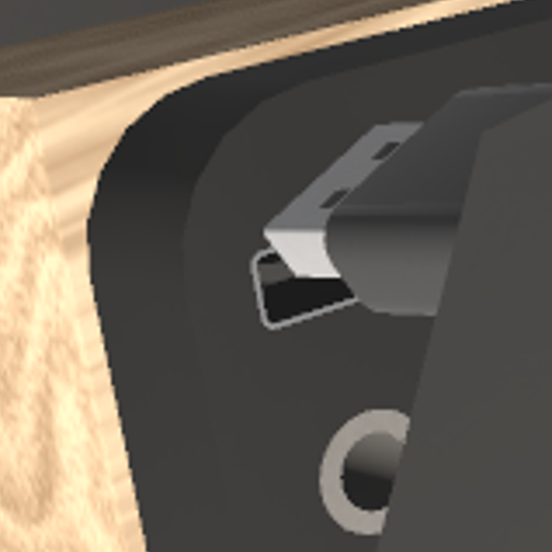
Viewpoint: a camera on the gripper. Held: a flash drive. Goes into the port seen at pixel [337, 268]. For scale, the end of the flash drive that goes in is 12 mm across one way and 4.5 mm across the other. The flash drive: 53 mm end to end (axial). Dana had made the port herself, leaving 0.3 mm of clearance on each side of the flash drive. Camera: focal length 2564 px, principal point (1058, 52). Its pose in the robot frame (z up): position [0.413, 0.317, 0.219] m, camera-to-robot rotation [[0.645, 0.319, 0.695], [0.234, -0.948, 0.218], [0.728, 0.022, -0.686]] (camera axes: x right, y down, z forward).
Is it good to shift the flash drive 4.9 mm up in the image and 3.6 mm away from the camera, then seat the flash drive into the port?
Not yet. That move goes the wrong way. Tilt the flash drive's rear end 3.6 deg down in the image, pivoting on its tip. Twist it 25.3 deg clockwise, as seen from its rear end. Shift the flash drive 4.9 mm down in the image and 3.6 mm away from the camera. Then push it straight in.
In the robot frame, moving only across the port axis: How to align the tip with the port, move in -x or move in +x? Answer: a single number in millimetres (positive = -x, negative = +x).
-4.3
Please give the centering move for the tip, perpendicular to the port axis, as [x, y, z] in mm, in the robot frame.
[4.3, -4.3, 0.0]
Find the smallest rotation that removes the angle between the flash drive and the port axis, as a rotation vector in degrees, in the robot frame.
[3, 2, 0]
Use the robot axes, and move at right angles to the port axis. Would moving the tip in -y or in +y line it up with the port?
-y
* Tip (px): (336, 199)
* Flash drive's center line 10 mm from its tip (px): (411, 199)
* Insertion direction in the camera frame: [-0.73, -0.02, 0.69]
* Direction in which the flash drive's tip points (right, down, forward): [-0.72, 0.04, 0.70]
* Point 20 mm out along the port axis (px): (492, 291)
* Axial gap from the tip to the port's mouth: 4.4 mm
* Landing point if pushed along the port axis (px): (305, 195)
